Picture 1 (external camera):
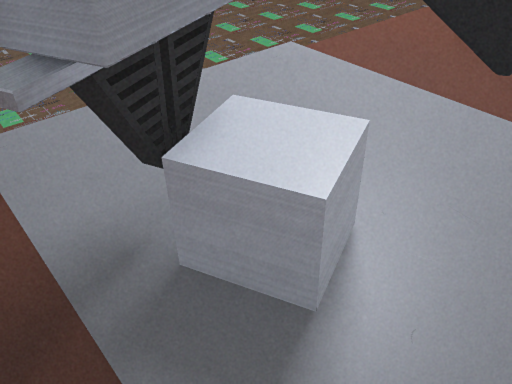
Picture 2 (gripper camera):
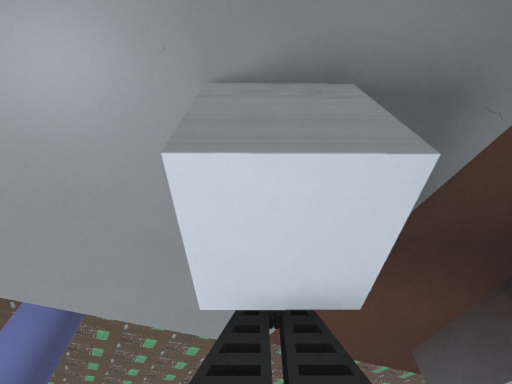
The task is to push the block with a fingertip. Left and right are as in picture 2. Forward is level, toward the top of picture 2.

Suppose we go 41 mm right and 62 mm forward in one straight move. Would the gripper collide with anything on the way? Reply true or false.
true
